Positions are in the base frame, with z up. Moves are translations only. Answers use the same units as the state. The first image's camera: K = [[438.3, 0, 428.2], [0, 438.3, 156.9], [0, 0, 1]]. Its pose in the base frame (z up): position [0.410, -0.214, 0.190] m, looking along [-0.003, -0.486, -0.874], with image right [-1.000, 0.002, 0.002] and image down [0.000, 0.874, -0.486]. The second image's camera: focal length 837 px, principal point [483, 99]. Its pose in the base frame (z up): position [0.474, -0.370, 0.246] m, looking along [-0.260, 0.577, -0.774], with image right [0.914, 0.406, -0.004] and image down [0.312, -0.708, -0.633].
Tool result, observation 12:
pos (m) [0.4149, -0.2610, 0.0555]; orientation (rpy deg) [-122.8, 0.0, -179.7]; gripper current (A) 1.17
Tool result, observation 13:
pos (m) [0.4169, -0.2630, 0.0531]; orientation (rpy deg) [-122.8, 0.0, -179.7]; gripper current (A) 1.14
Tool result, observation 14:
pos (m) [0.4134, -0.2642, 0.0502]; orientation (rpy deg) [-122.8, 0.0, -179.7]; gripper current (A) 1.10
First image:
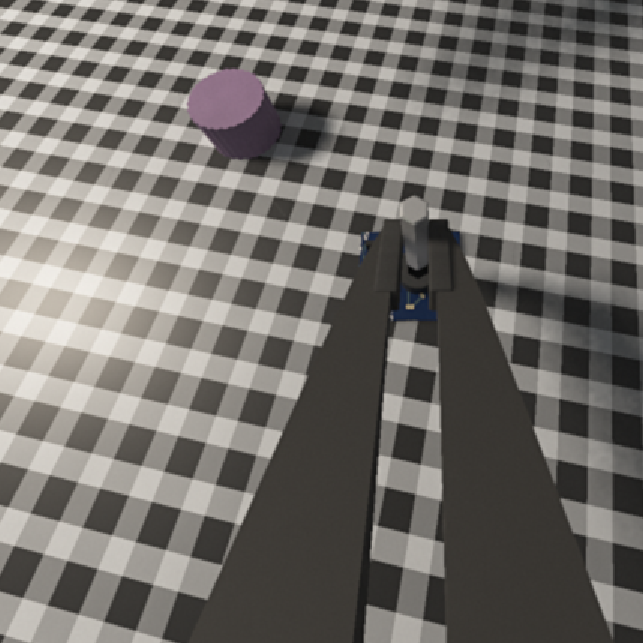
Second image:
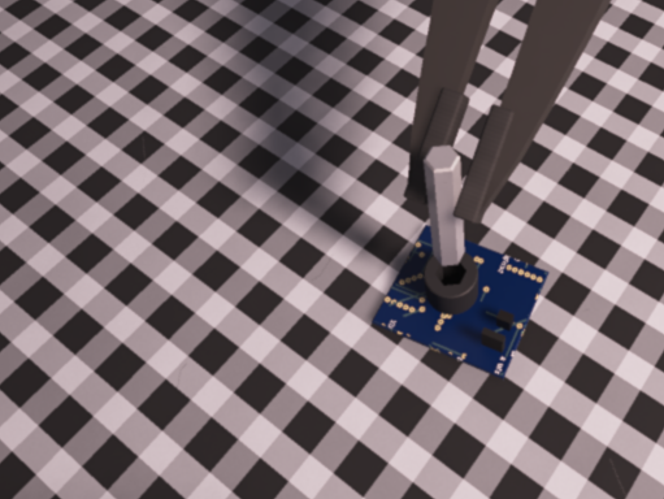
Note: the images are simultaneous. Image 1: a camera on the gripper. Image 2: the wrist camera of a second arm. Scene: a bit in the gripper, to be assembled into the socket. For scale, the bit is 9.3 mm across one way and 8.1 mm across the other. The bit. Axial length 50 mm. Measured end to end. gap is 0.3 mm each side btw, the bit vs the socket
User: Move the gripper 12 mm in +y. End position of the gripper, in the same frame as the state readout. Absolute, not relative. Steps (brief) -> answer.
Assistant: Now at [0.4134, -0.2642, 0.0502]
Move by [0.0000, 0.0120, 0.0000]
x: 0.4134 + 0.0000 = 0.4134
y: -0.2642 + 0.0120 = -0.2522
z: 0.0502 + 0.0000 = 0.0502
=> [0.4134, -0.2522, 0.0502]

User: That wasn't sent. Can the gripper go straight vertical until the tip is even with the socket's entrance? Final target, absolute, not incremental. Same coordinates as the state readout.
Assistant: [0.4134, -0.2642, 0.0383]

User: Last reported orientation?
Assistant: [-122.8, 0.0, -179.7]

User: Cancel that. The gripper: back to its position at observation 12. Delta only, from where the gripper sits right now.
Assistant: [0.0015, 0.0032, 0.0053]
